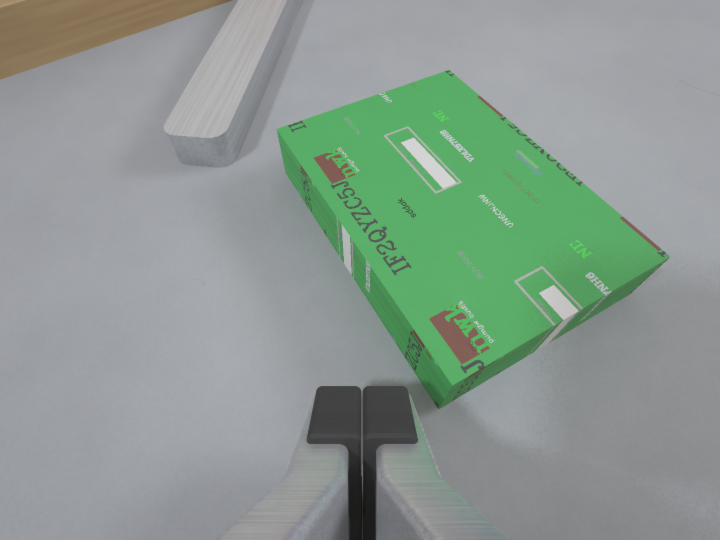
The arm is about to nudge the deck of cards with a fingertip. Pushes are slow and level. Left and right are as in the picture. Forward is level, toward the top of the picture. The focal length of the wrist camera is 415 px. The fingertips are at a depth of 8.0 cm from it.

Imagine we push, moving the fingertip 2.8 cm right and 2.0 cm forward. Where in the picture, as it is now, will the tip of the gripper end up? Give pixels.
[491, 347]

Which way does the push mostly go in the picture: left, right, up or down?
right

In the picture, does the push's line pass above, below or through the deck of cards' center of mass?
Below it

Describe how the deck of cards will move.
It slides, and turns counterclockwise by about 20° (seen from above).
